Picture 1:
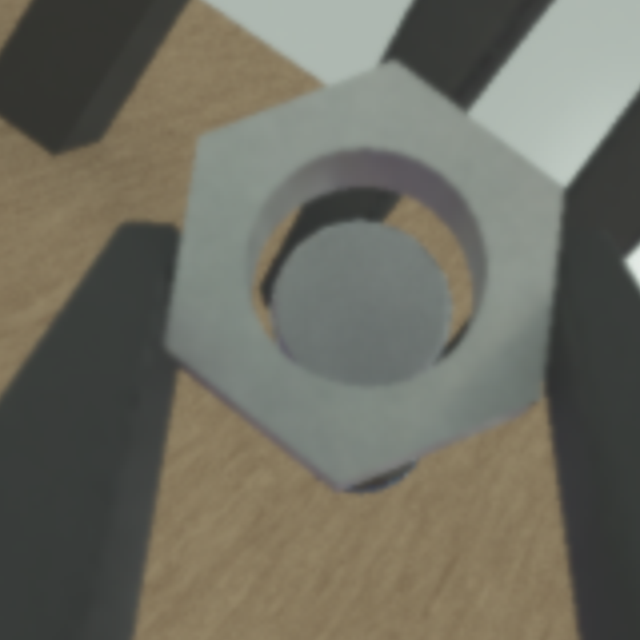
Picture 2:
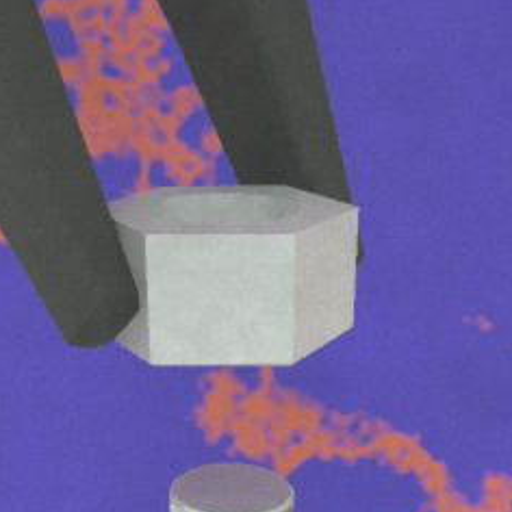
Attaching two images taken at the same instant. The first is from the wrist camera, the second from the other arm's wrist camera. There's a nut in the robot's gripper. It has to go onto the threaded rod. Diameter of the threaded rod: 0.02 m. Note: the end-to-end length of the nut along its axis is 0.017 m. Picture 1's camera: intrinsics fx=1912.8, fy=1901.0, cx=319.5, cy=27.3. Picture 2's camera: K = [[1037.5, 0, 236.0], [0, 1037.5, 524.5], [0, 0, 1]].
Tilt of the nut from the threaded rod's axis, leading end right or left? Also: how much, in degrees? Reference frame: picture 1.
1° left
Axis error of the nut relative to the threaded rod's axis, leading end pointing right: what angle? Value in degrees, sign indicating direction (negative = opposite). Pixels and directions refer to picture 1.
-1
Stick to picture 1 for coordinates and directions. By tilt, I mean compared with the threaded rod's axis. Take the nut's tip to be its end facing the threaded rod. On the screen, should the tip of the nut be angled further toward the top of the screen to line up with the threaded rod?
No
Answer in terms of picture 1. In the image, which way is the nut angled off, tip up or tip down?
Tip up
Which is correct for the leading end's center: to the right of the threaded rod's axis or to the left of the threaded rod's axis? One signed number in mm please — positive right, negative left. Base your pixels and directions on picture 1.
0
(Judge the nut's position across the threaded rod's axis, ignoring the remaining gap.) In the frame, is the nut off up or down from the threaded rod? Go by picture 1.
down
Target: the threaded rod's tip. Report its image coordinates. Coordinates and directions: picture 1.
(361, 307)
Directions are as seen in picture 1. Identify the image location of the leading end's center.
(362, 294)
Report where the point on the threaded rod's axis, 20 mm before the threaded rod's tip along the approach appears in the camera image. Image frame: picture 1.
(362, 272)
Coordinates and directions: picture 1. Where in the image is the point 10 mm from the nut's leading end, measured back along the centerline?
(364, 277)
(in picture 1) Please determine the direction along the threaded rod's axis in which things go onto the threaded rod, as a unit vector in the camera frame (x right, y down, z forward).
[0.02, 0.31, 0.95]
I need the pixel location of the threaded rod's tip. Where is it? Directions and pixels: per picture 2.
(231, 488)
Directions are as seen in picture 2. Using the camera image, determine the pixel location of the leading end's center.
(224, 328)
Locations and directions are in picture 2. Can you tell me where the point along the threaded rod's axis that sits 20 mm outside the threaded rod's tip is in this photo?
(235, 364)
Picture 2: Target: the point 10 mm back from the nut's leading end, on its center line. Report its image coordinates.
(223, 259)
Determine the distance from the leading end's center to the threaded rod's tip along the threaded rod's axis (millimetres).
25
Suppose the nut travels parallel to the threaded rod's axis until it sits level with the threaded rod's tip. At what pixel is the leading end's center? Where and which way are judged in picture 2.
(220, 481)
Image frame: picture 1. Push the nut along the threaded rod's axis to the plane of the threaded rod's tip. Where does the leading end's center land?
(361, 334)
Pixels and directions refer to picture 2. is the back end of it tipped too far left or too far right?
left
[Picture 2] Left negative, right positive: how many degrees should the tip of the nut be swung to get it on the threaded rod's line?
-2°
